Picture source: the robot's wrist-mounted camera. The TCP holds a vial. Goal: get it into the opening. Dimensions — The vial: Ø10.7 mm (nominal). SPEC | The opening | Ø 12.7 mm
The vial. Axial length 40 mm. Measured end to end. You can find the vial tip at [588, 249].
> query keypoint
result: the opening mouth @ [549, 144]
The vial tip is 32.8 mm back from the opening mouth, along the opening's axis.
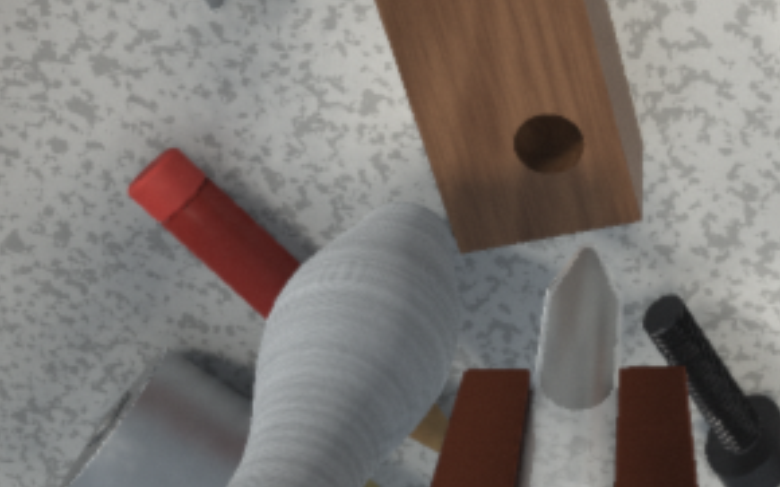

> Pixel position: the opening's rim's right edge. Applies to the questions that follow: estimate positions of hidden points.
[584, 148]
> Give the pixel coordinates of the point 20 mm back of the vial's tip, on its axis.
[578, 363]
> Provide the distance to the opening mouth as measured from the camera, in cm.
18.8 cm
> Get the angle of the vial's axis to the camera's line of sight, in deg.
42
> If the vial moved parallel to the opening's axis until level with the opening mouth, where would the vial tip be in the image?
[600, 115]
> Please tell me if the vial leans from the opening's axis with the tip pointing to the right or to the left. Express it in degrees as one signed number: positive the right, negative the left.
0
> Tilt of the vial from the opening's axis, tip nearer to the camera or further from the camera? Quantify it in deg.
0 degrees
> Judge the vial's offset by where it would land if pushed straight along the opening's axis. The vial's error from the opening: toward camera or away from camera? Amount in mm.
Toward camera, 7.3 mm.
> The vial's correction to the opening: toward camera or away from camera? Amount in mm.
Away from camera, 7.3 mm.
